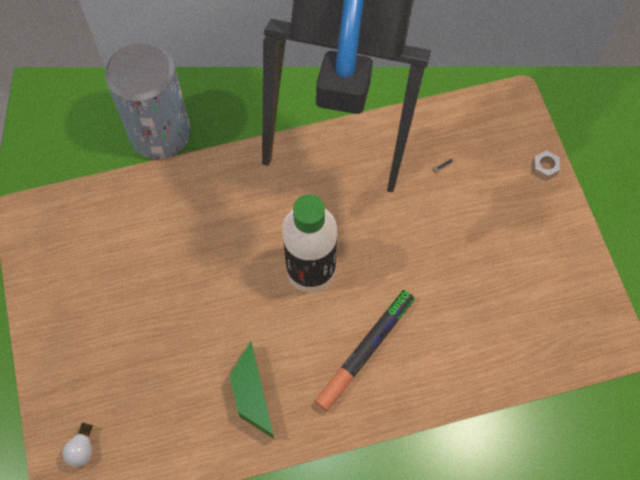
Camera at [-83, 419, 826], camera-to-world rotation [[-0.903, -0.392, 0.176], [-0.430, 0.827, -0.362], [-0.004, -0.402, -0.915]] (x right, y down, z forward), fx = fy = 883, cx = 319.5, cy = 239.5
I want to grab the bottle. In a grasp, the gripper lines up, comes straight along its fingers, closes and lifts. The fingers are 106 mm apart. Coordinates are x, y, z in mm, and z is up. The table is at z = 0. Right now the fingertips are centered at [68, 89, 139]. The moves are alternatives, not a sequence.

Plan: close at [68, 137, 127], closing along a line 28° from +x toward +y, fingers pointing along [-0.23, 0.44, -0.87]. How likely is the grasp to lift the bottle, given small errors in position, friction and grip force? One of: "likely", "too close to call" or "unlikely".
likely

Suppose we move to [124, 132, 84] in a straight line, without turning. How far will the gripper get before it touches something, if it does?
About 61 mm

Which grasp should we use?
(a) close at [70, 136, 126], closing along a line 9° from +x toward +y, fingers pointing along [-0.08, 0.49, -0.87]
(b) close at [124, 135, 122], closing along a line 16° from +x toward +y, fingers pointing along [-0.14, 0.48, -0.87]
(a)

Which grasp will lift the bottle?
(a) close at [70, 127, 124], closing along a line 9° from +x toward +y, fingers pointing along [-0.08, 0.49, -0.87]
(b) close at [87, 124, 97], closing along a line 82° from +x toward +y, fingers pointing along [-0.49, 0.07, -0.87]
(a)

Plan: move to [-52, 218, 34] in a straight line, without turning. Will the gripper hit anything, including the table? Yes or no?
Yes

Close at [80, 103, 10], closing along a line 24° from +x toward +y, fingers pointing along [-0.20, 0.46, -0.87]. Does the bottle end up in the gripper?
No

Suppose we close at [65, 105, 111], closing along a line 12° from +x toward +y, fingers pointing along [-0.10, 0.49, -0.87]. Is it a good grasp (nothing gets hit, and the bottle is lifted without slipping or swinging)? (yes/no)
no

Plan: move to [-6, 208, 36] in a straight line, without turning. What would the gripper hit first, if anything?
The bottle

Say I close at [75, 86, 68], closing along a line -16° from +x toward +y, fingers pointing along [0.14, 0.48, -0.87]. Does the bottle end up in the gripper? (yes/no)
no

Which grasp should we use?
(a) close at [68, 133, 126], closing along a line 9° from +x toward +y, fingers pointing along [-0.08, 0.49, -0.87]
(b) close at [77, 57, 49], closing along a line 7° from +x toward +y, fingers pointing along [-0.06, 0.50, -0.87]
(a)
